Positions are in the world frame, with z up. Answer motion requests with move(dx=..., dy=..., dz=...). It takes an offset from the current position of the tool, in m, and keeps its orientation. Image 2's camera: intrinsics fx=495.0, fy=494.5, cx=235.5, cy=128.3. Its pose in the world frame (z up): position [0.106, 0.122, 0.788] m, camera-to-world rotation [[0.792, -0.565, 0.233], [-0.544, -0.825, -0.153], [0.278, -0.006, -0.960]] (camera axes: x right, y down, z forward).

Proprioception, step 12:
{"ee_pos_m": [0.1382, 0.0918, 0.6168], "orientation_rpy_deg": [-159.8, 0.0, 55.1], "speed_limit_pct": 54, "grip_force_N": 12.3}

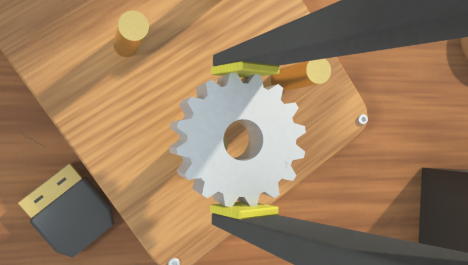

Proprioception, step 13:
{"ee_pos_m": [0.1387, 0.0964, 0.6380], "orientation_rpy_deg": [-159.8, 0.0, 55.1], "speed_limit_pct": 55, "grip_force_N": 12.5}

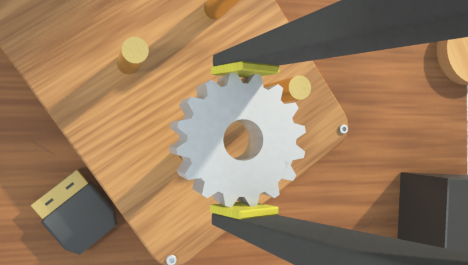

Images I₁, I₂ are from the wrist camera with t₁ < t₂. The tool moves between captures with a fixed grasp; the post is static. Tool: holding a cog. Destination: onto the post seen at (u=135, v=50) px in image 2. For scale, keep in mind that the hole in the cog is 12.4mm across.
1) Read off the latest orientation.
[-159.8, 0.0, 55.1]
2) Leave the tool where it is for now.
move(dx=0.0000, dy=0.0000, dz=0.0000)
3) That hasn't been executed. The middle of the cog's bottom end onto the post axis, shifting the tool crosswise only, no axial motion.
move(dx=-0.0060, dy=0.0419, dz=0.0000)
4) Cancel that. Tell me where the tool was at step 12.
[0.1382, 0.0918, 0.6168]
